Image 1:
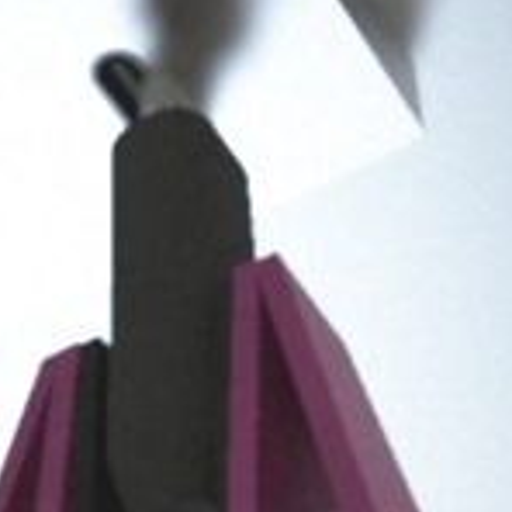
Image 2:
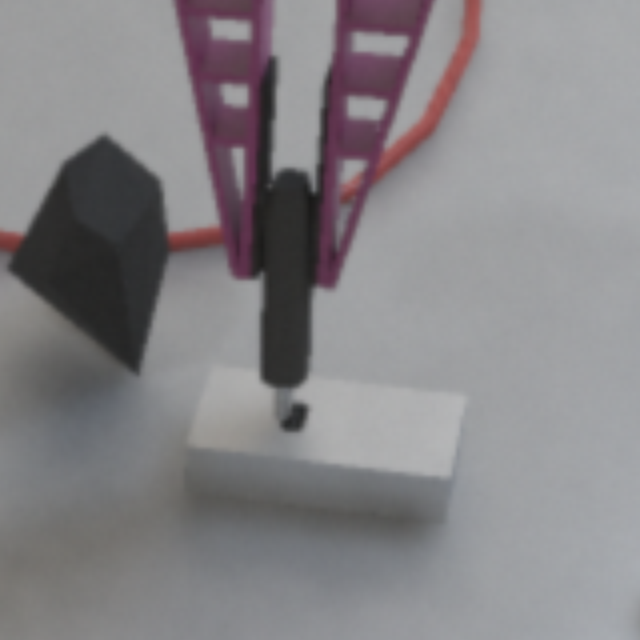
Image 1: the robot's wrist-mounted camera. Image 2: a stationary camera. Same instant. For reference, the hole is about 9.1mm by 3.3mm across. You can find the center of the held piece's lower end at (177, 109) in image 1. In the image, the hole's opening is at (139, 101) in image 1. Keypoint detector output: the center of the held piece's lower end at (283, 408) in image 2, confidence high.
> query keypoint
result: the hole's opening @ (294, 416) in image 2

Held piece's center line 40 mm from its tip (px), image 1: (193, 491)
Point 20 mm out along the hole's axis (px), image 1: (132, 274)
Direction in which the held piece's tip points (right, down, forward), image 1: [-0.02, -0.67, 0.74]
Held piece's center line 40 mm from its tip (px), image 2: (289, 203)
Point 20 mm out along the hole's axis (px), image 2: (301, 317)
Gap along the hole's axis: 0.2 mm
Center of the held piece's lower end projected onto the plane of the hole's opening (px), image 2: (283, 409)
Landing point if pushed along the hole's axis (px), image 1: (177, 108)
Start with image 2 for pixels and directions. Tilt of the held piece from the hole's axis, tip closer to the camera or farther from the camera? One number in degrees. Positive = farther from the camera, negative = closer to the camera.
0
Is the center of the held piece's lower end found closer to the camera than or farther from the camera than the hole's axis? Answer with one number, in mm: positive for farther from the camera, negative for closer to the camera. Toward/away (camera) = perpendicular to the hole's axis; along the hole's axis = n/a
+2.2
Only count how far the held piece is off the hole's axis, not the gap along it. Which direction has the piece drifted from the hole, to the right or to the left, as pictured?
It has drifted to the left.
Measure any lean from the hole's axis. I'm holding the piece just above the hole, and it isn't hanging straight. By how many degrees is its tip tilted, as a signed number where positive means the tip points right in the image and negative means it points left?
2°
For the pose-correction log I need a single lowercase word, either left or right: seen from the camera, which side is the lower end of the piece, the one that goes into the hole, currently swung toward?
right
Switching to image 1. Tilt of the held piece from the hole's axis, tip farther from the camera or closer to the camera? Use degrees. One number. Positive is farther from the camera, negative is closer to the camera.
+1
